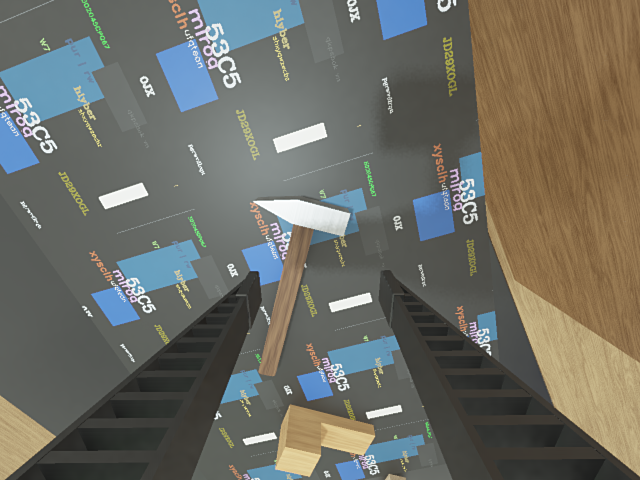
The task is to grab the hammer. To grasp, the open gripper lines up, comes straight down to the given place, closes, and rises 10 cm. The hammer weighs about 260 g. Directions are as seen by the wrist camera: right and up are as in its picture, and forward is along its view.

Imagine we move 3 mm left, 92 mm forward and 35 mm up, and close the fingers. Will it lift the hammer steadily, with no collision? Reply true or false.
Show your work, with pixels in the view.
Open fingertips: (280, 229) and (352, 229)
Their height above the table: 12 mm
Way in: clear.
The fingers overlap it by 9 mm from their tips.
Width at the pads: 51 mm
Once gripped, the pads press on it about 15° from head-on.
Weight: about 260 g
Center of mass: (306, 226), 10 mm horizontally from the middle of where it's gripped
The pads can hold that.
Answer: true

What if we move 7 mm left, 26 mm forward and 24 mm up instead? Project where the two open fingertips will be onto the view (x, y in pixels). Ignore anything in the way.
(259, 243) and (360, 242)

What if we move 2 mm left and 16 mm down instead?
(257, 315) and (376, 314)

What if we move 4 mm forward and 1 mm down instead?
(263, 287) and (378, 286)

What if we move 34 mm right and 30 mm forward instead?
(322, 278) and (419, 277)
